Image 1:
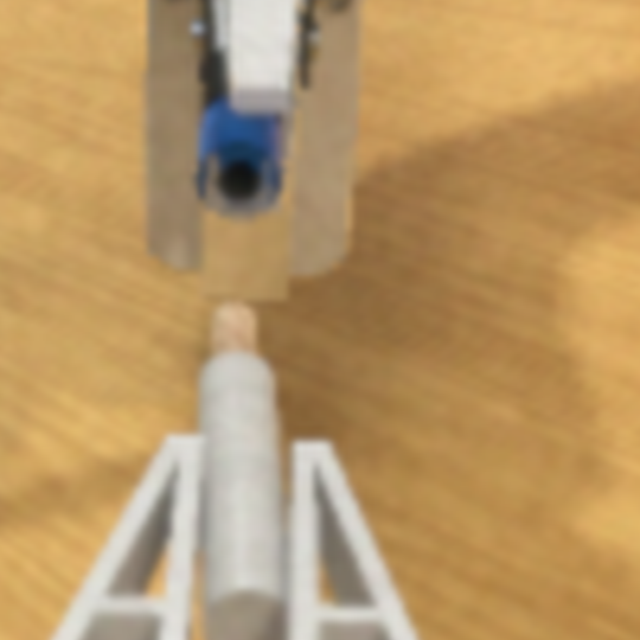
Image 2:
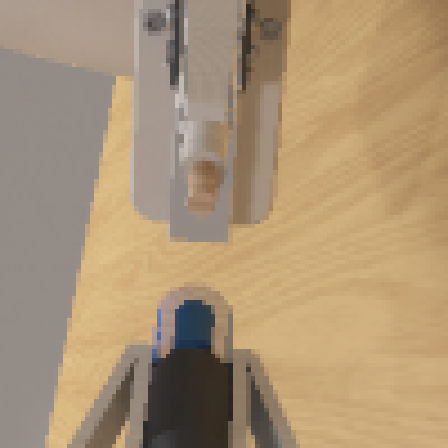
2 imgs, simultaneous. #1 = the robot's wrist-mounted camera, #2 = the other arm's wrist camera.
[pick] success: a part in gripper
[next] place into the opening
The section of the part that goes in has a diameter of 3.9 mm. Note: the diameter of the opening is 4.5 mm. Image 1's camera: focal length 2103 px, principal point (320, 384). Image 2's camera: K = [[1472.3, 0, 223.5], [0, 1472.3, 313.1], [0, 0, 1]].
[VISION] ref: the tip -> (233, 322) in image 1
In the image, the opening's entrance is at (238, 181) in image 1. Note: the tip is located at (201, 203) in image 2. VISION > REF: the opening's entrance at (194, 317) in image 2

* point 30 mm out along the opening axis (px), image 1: (233, 313)
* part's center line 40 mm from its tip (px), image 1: (245, 575)
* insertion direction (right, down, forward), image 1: [-0.02, -0.48, 0.88]
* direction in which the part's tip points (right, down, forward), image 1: [-0.06, -0.48, 0.88]
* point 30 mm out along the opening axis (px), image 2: (201, 209)
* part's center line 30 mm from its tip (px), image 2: (206, 129)
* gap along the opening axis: 31.9 mm
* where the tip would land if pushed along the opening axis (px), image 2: (194, 317)
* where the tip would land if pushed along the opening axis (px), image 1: (238, 181)
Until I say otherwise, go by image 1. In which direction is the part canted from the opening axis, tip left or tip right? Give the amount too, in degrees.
left, 2.1°
